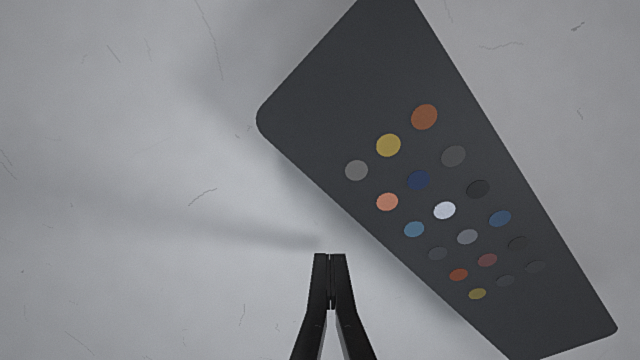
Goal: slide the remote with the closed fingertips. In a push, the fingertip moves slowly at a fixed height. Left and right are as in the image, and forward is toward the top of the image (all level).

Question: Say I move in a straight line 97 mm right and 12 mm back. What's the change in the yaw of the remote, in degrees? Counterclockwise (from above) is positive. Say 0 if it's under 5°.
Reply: 20

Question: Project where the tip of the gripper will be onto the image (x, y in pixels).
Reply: [532, 280]

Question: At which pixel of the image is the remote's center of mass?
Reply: [468, 236]

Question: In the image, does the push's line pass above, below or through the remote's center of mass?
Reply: Below it

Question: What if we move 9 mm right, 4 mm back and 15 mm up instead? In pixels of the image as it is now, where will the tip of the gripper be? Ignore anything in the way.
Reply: [352, 297]

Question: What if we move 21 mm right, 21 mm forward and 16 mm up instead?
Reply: [390, 252]

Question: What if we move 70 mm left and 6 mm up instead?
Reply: [169, 270]
